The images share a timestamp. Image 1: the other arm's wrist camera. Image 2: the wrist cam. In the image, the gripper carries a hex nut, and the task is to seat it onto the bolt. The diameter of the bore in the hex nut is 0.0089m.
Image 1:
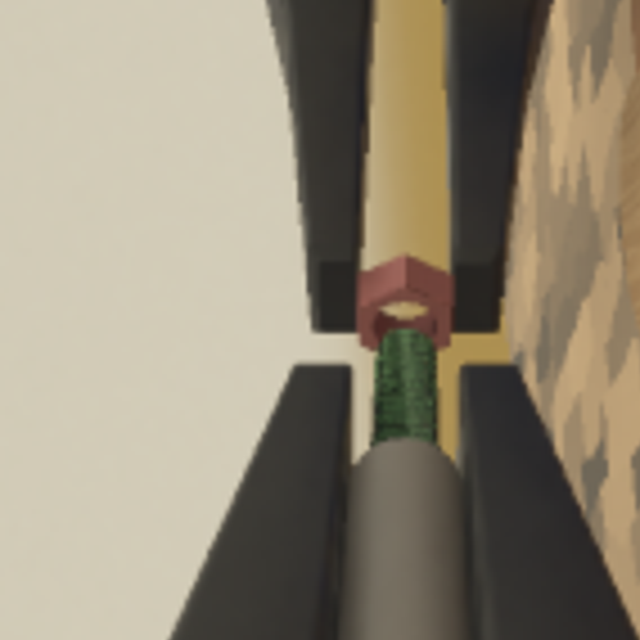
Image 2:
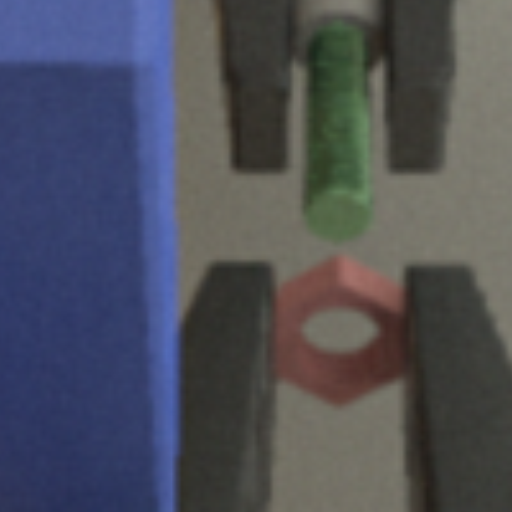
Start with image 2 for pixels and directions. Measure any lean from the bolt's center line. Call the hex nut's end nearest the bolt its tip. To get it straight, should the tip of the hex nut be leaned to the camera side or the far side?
Lean it 18° to the camera side.

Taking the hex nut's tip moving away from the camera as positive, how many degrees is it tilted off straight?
18°

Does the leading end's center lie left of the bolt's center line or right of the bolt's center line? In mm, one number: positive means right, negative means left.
0.1

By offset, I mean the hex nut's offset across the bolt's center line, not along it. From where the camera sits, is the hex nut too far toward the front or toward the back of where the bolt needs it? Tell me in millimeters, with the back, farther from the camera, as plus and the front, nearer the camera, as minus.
+2.1 mm

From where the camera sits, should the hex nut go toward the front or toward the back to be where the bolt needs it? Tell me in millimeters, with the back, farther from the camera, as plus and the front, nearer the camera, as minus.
-2.1 mm

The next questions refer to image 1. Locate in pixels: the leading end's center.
[404, 327]

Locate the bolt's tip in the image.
[405, 355]

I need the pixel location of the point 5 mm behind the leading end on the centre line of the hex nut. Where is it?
[405, 302]

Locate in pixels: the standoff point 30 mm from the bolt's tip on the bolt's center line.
[406, 264]

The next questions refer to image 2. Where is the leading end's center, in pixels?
[339, 315]

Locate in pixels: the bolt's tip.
[338, 218]

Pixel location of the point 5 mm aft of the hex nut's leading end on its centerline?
[339, 338]

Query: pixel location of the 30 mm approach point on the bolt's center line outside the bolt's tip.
[338, 427]

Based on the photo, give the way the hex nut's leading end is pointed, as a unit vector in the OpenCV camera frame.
[-0.01, -0.42, 0.91]

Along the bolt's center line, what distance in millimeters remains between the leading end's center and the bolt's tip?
12.9 mm

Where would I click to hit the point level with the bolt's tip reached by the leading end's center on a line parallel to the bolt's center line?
[339, 232]

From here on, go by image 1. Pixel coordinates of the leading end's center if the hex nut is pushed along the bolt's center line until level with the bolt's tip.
[404, 369]
